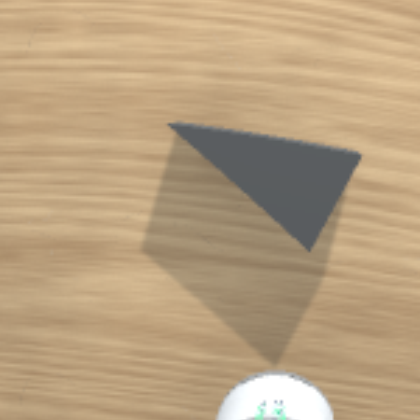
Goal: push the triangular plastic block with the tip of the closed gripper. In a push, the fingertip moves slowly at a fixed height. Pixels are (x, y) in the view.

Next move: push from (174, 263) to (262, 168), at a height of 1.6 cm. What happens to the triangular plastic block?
It slides, and turns clockwise by about 25° (seen from above).
